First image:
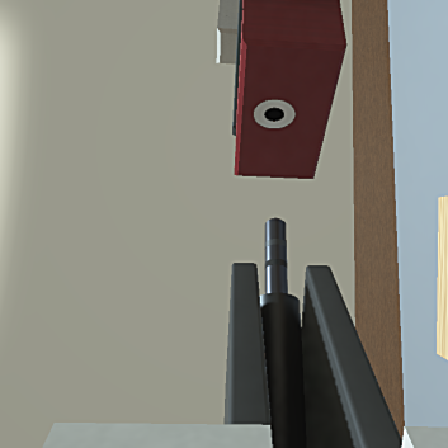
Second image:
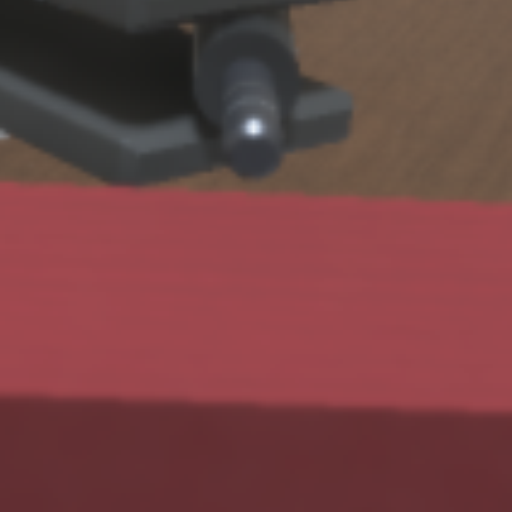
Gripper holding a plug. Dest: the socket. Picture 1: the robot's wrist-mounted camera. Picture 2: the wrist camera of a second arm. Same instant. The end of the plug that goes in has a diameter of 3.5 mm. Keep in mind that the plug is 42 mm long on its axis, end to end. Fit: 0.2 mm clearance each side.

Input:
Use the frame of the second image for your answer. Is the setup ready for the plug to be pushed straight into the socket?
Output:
Yes. It's lined up and straight, so guide it straight in.
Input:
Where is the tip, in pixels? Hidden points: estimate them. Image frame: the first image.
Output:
(275, 221)
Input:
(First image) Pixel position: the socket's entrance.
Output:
(274, 114)
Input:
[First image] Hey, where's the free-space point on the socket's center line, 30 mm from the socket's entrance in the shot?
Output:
(276, 250)
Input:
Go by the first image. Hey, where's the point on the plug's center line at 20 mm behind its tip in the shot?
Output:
(277, 343)
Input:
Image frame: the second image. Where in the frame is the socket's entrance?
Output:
(271, 336)
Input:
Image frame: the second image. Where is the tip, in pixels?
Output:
(253, 154)
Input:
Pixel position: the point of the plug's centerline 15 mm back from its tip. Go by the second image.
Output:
(246, 78)
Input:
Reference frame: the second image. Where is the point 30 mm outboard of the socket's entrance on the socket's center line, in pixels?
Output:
(250, 127)
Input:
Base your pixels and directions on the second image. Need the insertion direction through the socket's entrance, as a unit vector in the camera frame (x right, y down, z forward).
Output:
[0.06, 0.18, -0.98]
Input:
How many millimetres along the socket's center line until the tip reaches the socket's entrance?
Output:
24.6 mm
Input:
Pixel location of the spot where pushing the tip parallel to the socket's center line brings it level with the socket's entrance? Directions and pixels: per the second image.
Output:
(271, 333)
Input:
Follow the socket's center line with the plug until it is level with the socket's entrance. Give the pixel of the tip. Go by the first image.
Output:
(273, 114)
